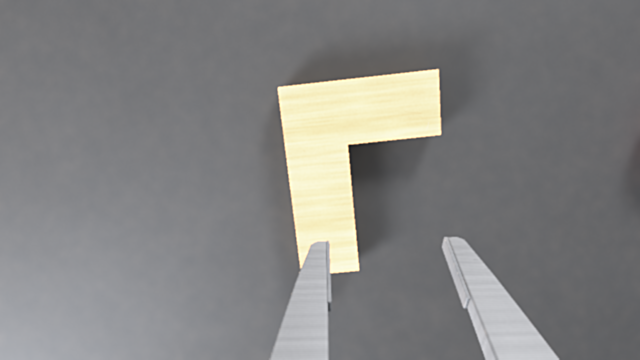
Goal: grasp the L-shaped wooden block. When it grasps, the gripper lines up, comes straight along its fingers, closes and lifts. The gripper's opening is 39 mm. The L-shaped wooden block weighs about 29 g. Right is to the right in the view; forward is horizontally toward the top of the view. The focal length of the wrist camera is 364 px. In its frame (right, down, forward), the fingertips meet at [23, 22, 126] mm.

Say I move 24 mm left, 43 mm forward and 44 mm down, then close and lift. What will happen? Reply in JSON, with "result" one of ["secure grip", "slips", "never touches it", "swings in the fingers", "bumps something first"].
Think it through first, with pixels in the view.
Open fingertips: [275, 114] and [363, 111]
Their height above the table: 16 mm
Way in: clear.
Between the pads: nothing. They close 3 mm short of it.
Answer: {"result": "never touches it"}

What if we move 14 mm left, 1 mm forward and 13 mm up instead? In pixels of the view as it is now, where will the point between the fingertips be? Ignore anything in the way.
[349, 255]

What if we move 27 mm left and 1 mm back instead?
[309, 245]
